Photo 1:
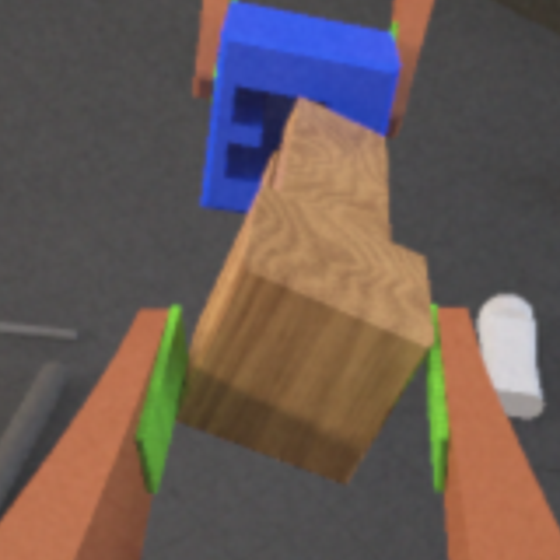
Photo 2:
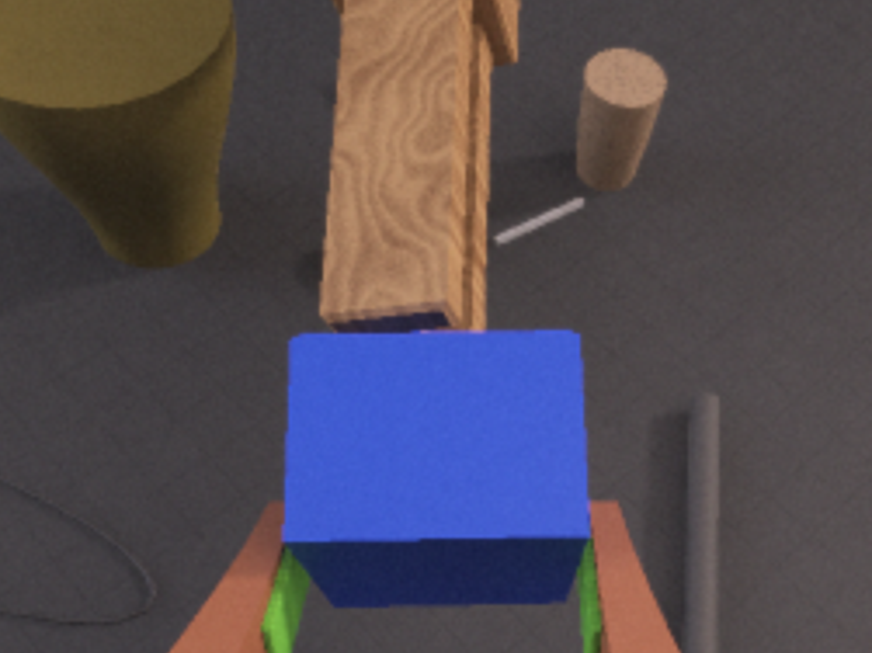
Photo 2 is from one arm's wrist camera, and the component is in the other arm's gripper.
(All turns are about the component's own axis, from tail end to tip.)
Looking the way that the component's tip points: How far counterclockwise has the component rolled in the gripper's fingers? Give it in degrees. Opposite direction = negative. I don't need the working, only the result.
-27
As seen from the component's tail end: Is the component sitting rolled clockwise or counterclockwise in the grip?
Clockwise
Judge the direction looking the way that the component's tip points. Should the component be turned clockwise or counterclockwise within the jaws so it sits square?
Counterclockwise
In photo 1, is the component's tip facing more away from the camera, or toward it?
Away
